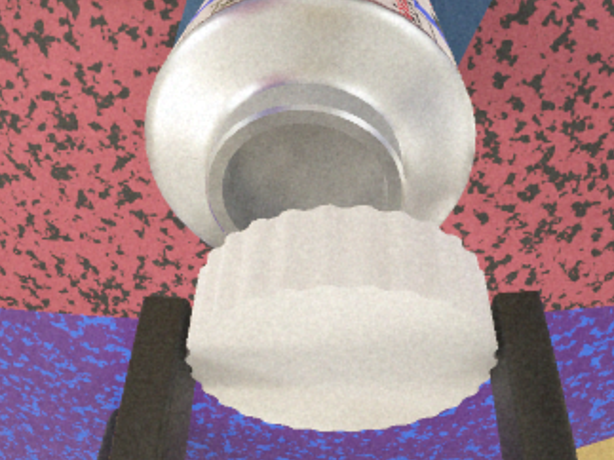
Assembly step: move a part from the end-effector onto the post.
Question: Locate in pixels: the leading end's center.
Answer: [341, 302]
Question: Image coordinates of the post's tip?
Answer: [304, 196]
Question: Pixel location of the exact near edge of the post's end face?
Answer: [306, 110]
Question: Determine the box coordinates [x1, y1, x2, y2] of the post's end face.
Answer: [208, 110, 402, 268]
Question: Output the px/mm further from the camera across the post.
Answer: 3.1
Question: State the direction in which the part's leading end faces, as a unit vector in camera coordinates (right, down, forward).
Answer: [-0.01, -0.65, 0.76]
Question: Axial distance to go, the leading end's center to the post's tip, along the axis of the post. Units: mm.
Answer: 41 mm
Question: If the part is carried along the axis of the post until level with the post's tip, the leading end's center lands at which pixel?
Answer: [341, 190]
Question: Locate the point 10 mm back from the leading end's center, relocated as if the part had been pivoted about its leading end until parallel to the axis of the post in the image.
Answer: [341, 338]
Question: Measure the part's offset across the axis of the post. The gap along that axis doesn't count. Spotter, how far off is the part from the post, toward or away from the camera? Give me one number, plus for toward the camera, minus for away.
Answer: +3 mm
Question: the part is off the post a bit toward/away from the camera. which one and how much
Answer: toward, 3 mm
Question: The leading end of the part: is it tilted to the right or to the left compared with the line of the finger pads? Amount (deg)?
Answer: 0°
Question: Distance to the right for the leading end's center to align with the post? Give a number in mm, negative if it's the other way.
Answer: -10
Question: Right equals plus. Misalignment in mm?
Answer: 10 mm
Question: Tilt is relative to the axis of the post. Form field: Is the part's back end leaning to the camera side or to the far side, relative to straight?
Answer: The back end leans 10° to the far side.
